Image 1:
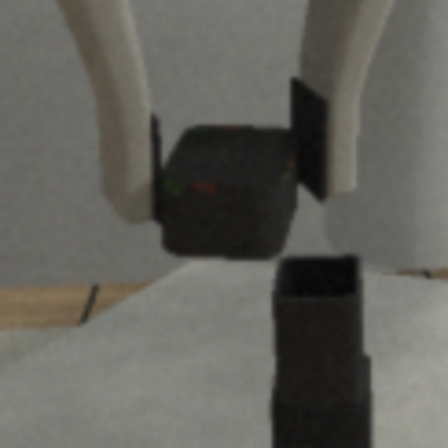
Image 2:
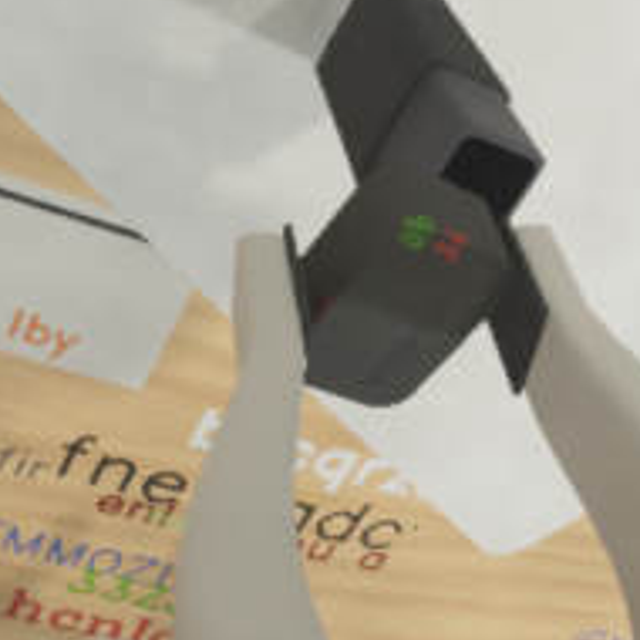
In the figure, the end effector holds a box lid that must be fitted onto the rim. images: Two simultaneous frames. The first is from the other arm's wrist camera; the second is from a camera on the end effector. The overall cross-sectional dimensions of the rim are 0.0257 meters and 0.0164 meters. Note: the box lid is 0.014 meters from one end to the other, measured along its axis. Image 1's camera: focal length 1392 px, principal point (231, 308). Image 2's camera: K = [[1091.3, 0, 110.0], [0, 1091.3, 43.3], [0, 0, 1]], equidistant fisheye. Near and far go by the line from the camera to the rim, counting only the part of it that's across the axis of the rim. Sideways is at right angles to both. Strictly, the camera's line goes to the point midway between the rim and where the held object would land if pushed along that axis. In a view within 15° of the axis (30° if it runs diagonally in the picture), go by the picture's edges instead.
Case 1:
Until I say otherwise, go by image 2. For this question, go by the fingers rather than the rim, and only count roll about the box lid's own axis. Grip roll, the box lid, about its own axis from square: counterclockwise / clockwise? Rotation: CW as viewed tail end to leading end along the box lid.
Clockwise
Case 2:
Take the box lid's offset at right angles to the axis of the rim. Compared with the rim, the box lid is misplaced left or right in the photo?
Left
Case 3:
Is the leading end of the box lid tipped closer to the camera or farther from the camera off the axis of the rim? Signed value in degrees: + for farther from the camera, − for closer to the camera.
-5.9
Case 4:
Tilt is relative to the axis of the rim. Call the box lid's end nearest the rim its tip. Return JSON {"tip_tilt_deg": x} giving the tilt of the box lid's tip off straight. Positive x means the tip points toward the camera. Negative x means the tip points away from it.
{"tip_tilt_deg": 5.9}
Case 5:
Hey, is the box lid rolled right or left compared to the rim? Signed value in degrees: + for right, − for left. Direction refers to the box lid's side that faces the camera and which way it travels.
+4.2
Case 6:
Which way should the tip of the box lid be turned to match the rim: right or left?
Left
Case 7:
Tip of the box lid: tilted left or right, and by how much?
Right by 2.1°
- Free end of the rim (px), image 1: (318, 276)
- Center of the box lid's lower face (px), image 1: (232, 225)
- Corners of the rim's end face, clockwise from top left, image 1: (278, 255), (362, 253), (362, 299), (270, 301)
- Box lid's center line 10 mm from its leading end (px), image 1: (231, 174)
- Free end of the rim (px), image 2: (466, 207)
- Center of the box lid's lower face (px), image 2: (380, 256)
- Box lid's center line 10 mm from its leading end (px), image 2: (394, 304)
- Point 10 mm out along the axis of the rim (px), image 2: (484, 242)
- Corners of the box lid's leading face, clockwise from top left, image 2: (383, 150), (501, 205), (376, 347), (260, 304)
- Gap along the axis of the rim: 12 mm
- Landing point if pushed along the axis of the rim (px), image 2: (364, 210)
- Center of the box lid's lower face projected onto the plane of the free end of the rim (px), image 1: (235, 290)
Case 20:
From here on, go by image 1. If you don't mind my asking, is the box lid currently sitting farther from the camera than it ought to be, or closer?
closer
